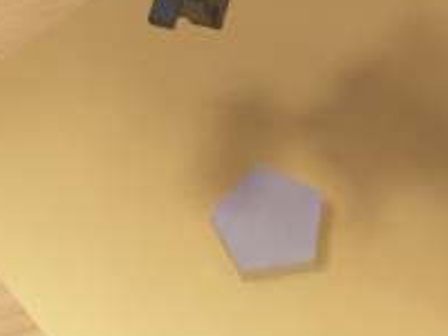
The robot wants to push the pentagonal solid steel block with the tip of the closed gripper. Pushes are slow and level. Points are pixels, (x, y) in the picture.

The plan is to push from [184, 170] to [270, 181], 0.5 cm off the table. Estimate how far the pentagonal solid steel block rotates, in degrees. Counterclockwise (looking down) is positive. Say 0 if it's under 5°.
-29
